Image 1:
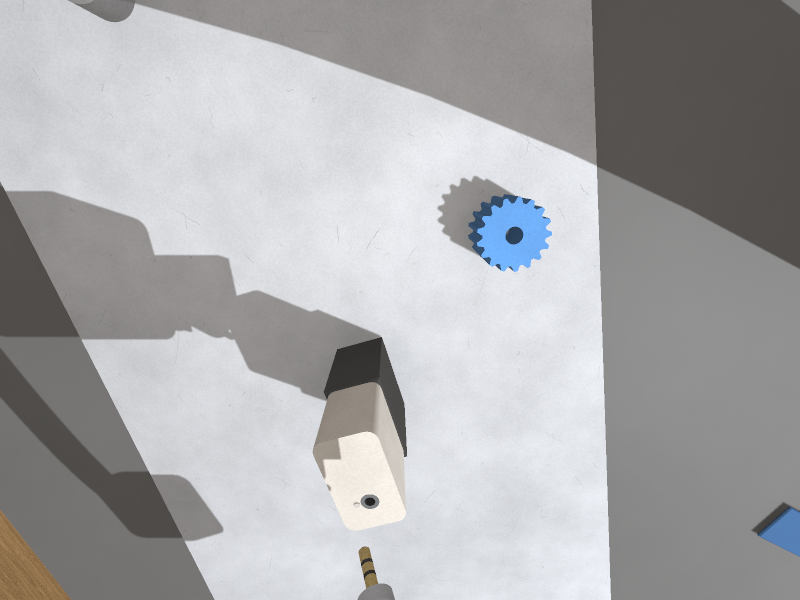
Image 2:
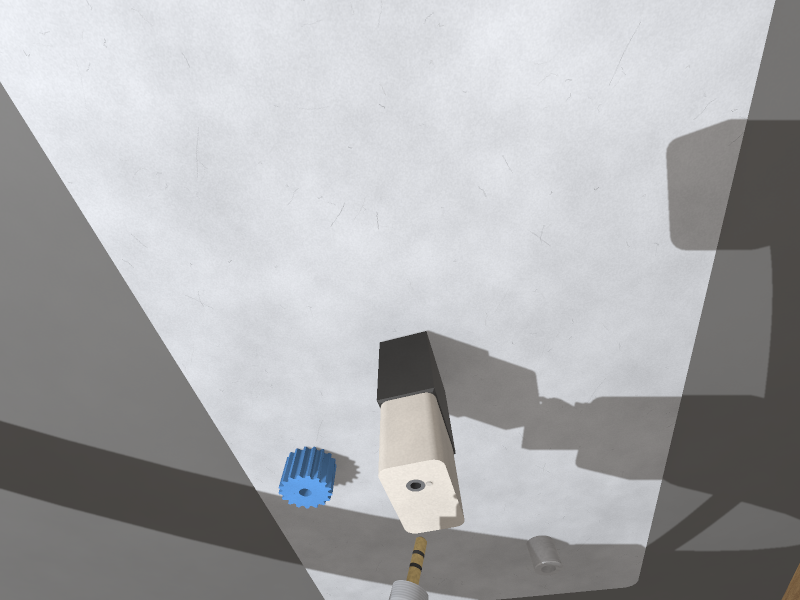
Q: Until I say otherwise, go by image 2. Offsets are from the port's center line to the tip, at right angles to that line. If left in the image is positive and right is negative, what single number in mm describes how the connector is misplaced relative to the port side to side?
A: -0.9 mm
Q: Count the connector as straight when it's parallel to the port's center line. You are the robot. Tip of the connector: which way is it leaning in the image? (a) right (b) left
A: a
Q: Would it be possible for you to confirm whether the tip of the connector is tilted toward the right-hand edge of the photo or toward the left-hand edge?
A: It is tilted toward the right-hand edge.
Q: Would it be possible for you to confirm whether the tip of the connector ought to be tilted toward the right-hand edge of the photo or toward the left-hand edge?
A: It ought to be tilted toward the left-hand edge.
